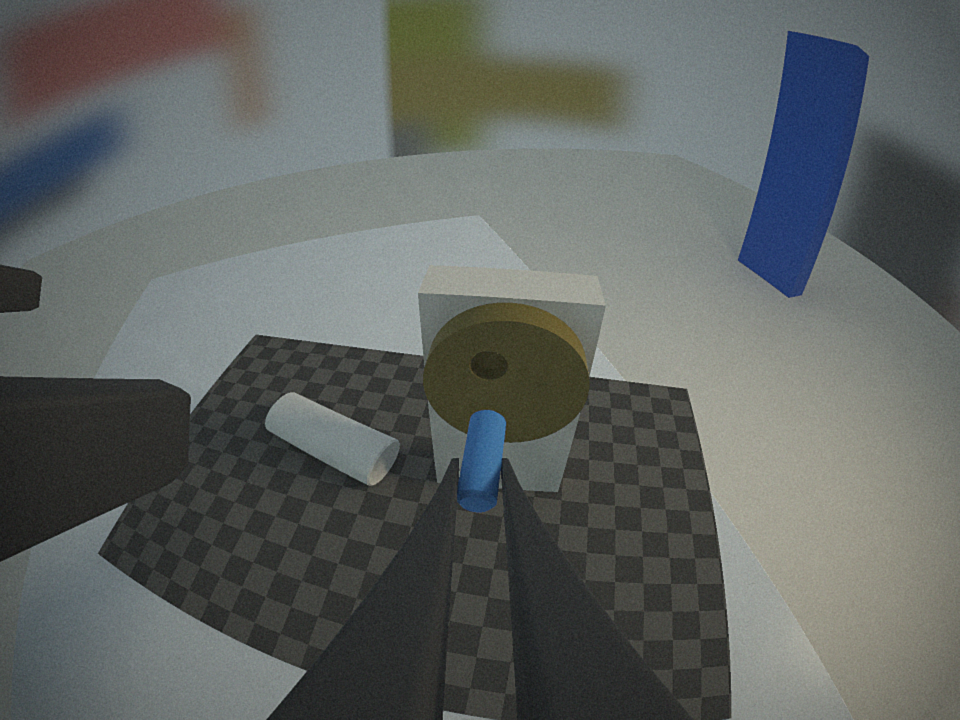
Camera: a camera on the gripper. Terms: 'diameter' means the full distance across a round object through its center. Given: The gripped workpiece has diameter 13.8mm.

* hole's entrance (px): (488, 366)
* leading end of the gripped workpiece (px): (488, 419)
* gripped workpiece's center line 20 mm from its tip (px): (482, 461)
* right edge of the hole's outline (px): (507, 368)
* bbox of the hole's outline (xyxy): [470, 351, 507, 380]
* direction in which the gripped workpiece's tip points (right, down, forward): [0.12, -0.65, 0.75]
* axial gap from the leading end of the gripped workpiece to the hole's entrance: 32 mm
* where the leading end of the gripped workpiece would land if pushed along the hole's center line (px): (493, 365)

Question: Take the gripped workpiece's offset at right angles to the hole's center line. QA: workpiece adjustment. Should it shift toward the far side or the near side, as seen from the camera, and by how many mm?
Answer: Far side, 1 mm

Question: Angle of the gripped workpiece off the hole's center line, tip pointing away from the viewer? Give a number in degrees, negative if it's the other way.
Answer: -1

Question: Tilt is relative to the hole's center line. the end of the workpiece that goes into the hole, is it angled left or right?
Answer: right
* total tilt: 2°
